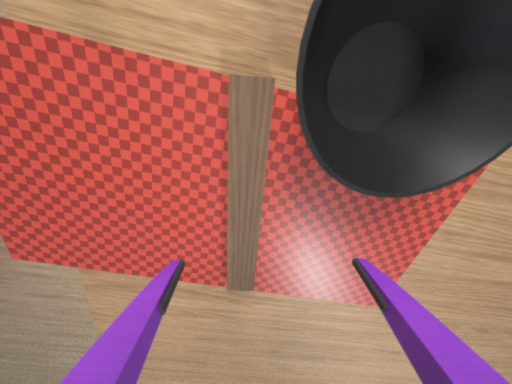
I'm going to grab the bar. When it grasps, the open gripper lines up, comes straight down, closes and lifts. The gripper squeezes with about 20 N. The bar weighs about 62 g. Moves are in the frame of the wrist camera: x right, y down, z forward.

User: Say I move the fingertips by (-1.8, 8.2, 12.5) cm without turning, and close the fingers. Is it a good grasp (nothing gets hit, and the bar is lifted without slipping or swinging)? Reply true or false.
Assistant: false
